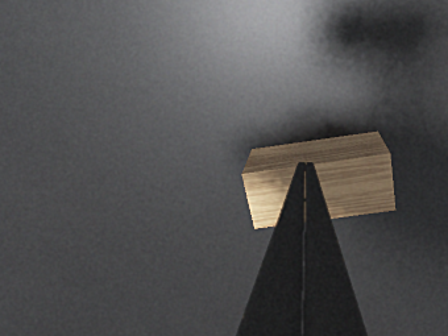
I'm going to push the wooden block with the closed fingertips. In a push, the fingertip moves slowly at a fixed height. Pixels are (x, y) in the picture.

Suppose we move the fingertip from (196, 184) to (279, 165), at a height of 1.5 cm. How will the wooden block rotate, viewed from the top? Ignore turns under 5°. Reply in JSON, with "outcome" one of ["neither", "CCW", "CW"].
{"outcome": "CW"}
